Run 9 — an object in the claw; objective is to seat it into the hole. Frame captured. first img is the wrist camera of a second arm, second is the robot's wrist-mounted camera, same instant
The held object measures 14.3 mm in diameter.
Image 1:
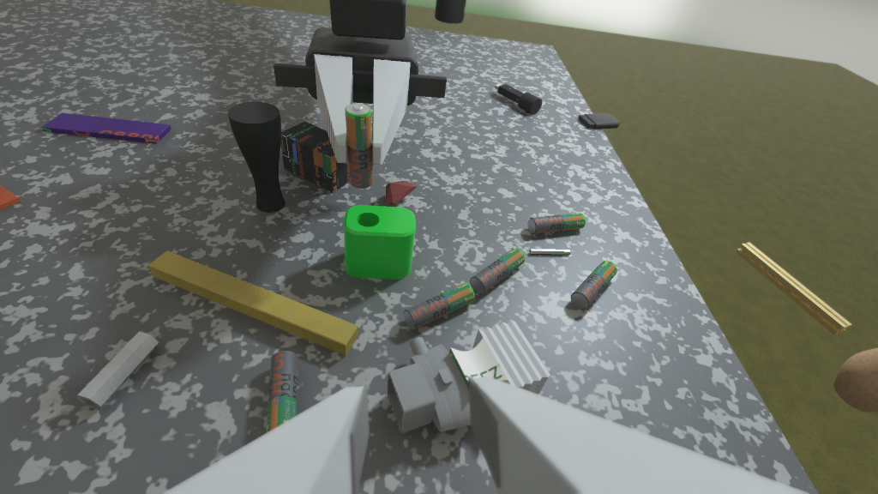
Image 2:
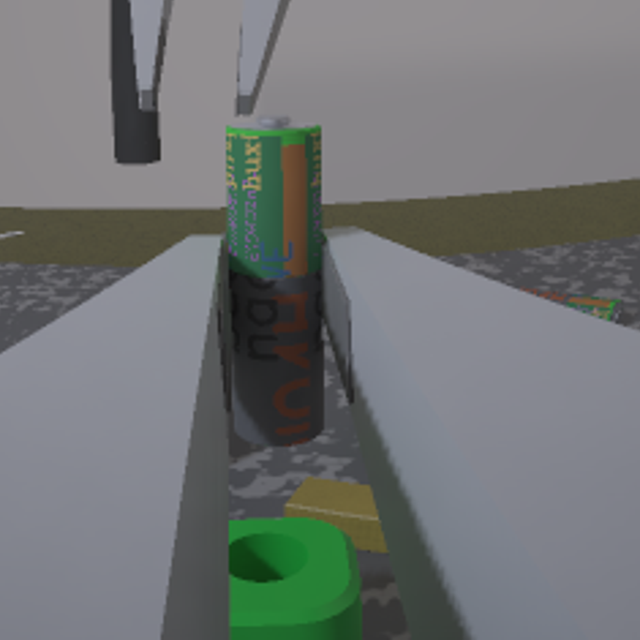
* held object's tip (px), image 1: (361, 182)
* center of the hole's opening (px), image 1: (368, 219)
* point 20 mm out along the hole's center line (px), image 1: (368, 195)
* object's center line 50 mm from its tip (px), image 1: (357, 108)
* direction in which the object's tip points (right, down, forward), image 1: [-0.08, 0.71, 0.70]
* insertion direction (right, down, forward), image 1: [-0.12, 0.73, 0.67]
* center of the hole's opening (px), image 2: (264, 556)
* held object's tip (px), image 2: (279, 428)
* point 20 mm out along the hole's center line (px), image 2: (256, 466)
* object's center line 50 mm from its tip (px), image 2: (273, 124)
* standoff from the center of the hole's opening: 28.6 mm
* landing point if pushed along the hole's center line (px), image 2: (290, 562)
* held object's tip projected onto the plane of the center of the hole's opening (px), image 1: (361, 217)
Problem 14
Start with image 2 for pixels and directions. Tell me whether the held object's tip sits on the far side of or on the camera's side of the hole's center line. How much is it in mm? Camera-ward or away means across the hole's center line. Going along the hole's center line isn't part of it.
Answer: camera's side, 2.5 mm
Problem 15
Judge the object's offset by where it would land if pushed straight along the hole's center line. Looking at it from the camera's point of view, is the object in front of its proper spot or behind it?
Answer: front
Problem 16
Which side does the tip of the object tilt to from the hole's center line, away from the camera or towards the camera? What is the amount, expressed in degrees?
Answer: towards, 1 deg
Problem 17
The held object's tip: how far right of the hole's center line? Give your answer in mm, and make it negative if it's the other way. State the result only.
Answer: 4.3
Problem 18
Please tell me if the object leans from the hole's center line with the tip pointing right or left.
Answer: left
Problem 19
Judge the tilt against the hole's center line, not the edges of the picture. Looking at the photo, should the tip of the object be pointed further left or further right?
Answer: It should be pointed further right.
